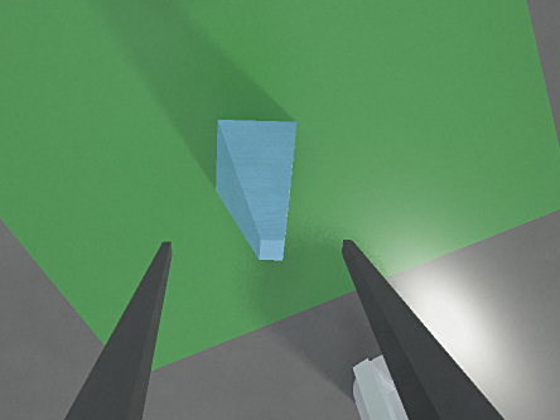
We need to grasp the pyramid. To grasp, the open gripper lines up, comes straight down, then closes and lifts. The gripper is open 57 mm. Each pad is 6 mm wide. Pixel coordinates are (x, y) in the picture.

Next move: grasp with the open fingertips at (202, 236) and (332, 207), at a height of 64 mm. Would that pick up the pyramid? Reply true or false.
true
